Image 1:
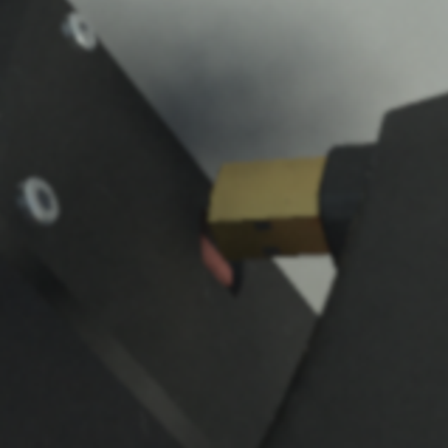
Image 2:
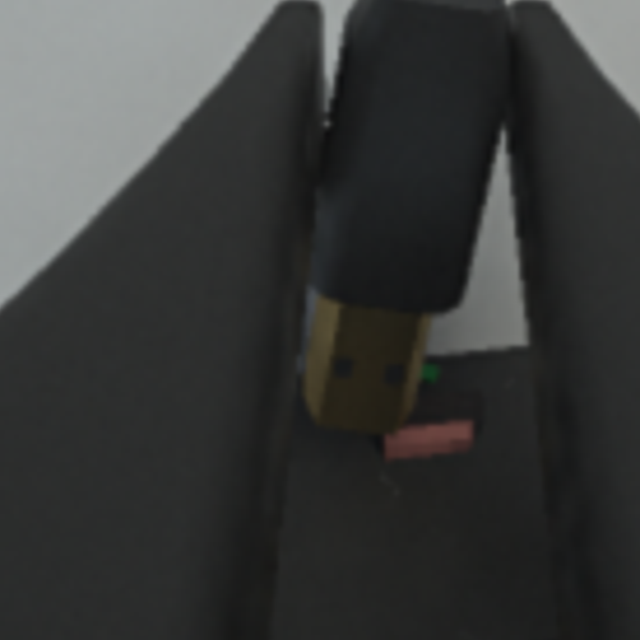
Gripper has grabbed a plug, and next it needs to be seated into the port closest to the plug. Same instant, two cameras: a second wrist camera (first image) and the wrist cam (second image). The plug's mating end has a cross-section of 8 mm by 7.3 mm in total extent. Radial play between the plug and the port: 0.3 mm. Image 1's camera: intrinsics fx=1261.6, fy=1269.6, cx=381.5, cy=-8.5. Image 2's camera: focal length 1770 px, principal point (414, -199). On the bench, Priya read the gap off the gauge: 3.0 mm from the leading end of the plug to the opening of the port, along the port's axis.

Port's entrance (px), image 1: (221, 255)
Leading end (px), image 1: (222, 215)
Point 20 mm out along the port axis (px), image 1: (386, 174)
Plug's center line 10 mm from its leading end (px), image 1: (314, 210)
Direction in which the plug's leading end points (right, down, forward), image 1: [-0.97, 0.09, 0.22]
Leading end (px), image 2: (357, 396)
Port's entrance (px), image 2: (426, 424)
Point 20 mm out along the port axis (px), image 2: (390, 166)
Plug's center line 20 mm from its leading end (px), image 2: (403, 169)
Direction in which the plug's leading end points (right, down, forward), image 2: [-0.17, 0.90, 0.41]
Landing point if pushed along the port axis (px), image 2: (363, 433)
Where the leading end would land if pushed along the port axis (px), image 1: (198, 227)
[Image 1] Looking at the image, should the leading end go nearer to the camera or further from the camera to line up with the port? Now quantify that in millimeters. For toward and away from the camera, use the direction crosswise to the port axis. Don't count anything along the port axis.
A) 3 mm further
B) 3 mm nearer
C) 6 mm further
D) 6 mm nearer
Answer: A
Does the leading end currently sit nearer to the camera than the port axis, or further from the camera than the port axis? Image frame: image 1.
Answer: Nearer
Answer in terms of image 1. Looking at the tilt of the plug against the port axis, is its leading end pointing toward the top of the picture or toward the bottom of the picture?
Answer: Up
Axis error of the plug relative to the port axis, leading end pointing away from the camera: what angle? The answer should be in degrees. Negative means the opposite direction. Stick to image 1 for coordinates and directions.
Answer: 0.7
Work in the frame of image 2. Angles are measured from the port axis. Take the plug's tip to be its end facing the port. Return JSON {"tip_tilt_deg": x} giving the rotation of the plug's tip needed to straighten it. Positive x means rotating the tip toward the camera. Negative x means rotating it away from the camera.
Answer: {"tip_tilt_deg": 14.8}
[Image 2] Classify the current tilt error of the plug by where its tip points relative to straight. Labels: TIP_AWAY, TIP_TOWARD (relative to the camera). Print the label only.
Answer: TIP_AWAY
